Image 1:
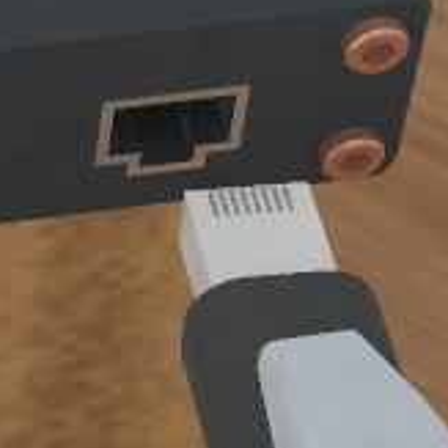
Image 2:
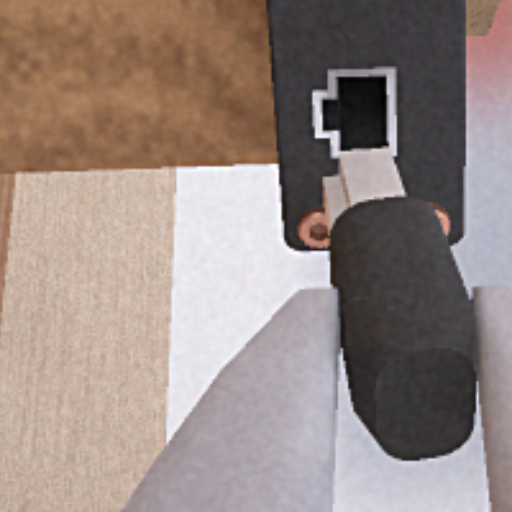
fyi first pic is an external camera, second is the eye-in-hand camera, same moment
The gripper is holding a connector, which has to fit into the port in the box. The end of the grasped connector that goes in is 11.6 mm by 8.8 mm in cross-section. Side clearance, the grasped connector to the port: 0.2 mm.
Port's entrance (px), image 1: (171, 125)
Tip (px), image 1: (242, 211)
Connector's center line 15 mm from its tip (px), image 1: (277, 322)
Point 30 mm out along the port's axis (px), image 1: (253, 374)
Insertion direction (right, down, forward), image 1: [-0.16, -0.76, 0.63]
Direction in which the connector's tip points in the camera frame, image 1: [-0.10, -0.67, 0.74]
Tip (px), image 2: (365, 188)
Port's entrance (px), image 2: (362, 113)
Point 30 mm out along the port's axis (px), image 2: (366, 262)
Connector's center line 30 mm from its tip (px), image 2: (410, 351)
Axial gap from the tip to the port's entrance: 11 mm
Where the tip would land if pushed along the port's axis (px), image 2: (363, 137)
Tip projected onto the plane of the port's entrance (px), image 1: (211, 120)

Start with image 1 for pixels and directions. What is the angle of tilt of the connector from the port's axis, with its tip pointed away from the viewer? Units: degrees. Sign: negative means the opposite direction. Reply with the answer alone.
9

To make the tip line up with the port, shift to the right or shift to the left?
Left

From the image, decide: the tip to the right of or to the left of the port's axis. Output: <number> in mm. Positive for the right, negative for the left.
4

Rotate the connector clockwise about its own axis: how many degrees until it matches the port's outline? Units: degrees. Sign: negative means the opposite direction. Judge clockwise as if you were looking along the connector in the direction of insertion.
0

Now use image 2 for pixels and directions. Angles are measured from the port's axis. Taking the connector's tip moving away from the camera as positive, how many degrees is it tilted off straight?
4°

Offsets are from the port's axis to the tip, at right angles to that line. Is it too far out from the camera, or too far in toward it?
Too far out from the camera, 4 mm.
